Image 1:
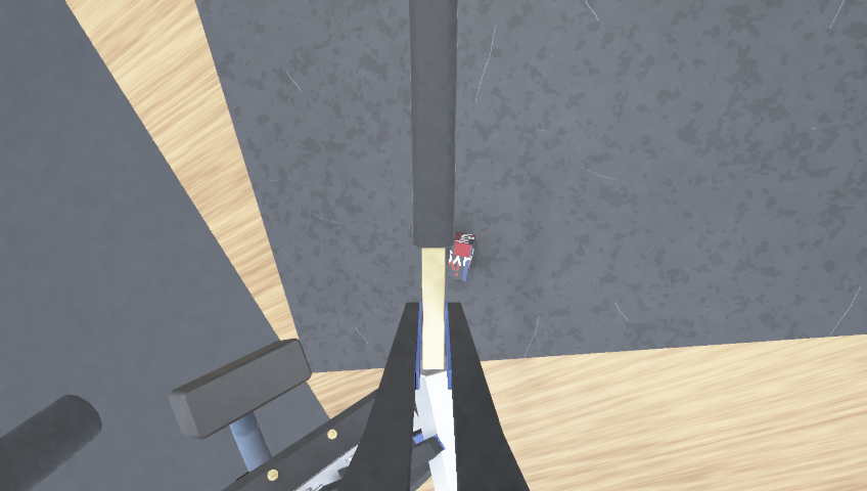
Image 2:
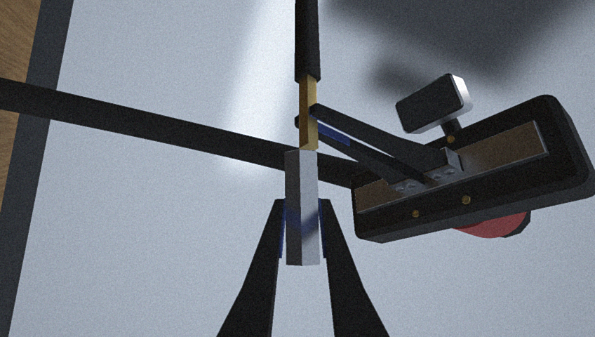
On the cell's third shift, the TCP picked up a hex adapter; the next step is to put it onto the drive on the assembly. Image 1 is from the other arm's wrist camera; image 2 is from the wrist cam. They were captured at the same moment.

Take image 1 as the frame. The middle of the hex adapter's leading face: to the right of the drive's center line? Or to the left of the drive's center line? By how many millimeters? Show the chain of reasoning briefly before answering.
Leading end at (432, 365), drive at (433, 362)
Gap along the axis ≈ 4.2 mm
Pushed straight on, it lands at (432, 353)
Its miss has a component of 1.0 px to the left
Scale that way ≈ 3.27 px/mm
Offset = 1.0 / 3.27 = 0.3 mm
Answer: left, 0.3 mm

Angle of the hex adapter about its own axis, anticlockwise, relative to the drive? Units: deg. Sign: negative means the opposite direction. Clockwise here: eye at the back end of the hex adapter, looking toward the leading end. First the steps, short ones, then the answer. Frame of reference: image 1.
Across its leading end, its midline runs from (412, 366) to (452, 363)
Matched to the drive, that would run from (411, 368) to (453, 361)
So it's rolled about 16° anticlockwise
Answer: +16

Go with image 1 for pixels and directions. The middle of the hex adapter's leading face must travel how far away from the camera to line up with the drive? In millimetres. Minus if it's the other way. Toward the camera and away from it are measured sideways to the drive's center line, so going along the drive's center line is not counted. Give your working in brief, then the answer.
Image 1: leading end at (432, 365), drive at (433, 362)
Image 2: leading end at (301, 153), drive at (308, 148)
Let g be the gap along the axis, d the offset away from image 1's camera, and s the offset to the right in image 1
s ≈ -0.3 mm
In image 1 it looks 0.7 mm out along the axis: 0.82 g - 0.57 d = 0.7
In image 2 it looks -3.3 mm across the axis (right is positive): -0.74 d - 0.67 s = -3.3
Solving: g = 4.1 mm, d = 4.7 mm
Answer: -4.7

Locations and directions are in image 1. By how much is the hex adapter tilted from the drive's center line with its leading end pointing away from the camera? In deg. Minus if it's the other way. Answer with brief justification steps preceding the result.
Leading end at (432, 365)
30 mm back along its center line: (450, 451)
If it were straight, that would be at (432, 440)
The difference has a component of 13.4 px nearer to the camera
At about 2.28 px/mm, that's 13.4 / 2.28 = 5.9 mm
Its back end leans asin(5.9 / 30) = 11° that way, so its leading end points further from the camera
Answer: +11

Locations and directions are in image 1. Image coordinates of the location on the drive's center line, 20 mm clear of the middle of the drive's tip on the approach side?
(433, 416)

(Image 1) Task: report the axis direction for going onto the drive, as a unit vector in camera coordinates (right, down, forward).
[0.00, -0.93, -0.36]

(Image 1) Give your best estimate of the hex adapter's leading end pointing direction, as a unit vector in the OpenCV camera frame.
[-0.20, -0.97, -0.16]

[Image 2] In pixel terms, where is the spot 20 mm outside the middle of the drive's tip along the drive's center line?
(309, 190)

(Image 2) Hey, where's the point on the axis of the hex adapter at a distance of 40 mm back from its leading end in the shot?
(303, 249)

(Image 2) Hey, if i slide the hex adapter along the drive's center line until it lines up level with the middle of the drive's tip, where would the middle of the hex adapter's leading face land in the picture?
(300, 144)
